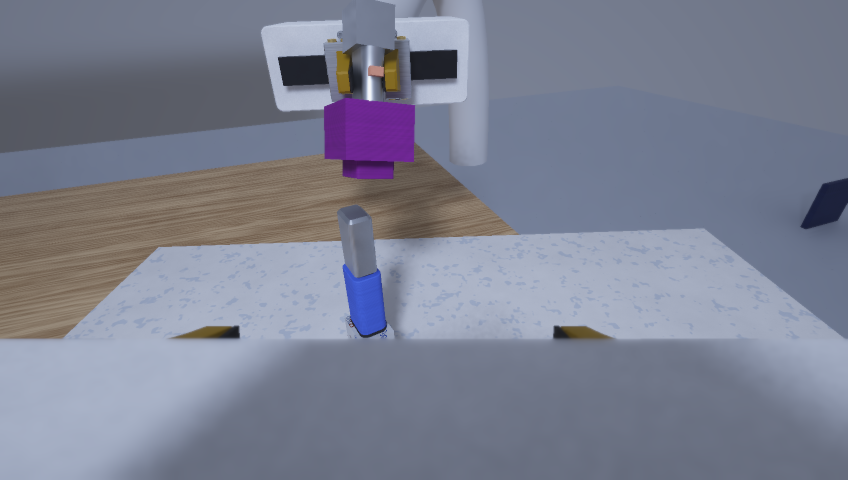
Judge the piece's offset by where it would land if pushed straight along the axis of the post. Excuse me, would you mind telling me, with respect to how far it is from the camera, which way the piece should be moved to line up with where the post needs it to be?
Nearer the camera
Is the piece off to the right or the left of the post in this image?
The right
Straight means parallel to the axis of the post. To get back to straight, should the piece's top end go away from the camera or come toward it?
Toward
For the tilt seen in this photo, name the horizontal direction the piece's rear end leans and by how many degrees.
Right, 7°
